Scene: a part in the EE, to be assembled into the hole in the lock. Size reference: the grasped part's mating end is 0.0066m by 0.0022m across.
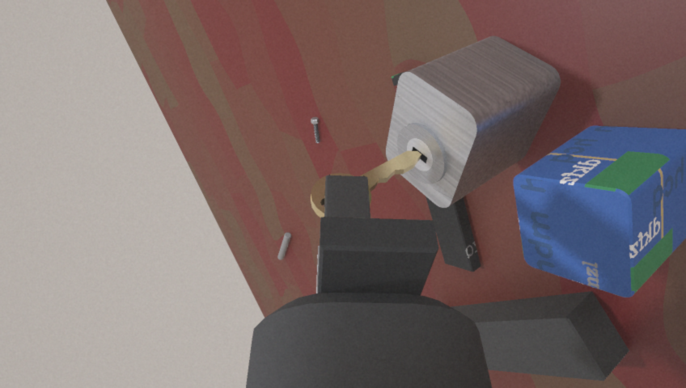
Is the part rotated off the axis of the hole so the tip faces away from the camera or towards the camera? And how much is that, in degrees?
0°
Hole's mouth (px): [419, 154]
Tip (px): [419, 155]
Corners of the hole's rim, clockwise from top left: [413, 146], [427, 157], [426, 163], [411, 152]
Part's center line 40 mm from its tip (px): [330, 204]
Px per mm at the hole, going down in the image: 2.8
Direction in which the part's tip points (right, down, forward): [0.78, -0.43, 0.46]

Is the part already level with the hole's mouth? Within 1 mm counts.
Yes
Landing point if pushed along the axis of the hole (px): [419, 154]
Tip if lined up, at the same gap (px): [419, 155]
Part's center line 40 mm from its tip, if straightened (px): [329, 203]
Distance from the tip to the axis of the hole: 0.1 mm
